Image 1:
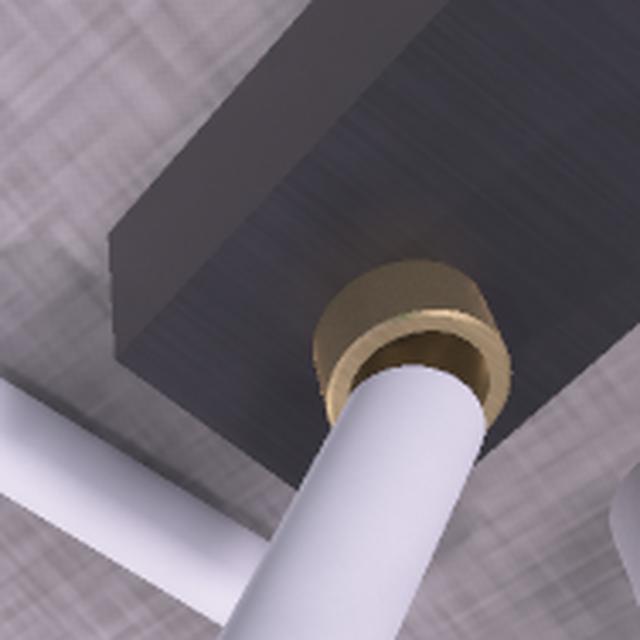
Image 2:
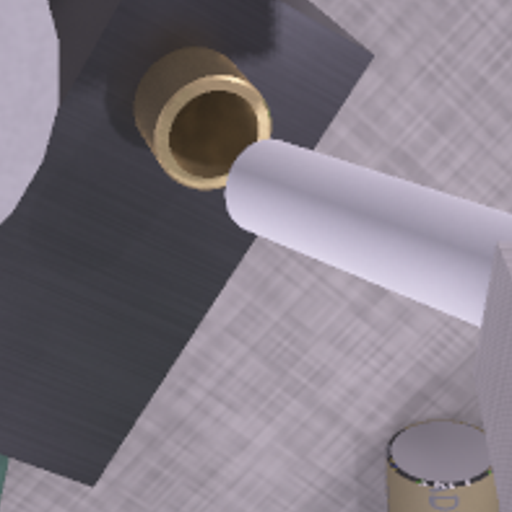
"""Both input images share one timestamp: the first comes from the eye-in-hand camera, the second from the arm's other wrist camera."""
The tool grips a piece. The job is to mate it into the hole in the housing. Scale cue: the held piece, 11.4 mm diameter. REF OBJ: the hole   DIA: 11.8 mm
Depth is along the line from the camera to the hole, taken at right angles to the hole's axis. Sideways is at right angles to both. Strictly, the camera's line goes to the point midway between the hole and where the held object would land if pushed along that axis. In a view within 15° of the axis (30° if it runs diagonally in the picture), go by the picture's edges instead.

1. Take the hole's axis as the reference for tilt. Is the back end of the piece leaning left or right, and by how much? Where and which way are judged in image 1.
Left, 20°
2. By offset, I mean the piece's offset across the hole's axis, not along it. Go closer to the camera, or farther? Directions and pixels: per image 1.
Farther.
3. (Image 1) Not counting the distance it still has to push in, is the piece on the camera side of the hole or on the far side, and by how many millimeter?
On the camera side, 3 mm.
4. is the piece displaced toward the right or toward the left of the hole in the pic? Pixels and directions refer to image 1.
toward the left
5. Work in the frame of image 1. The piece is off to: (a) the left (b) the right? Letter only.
a
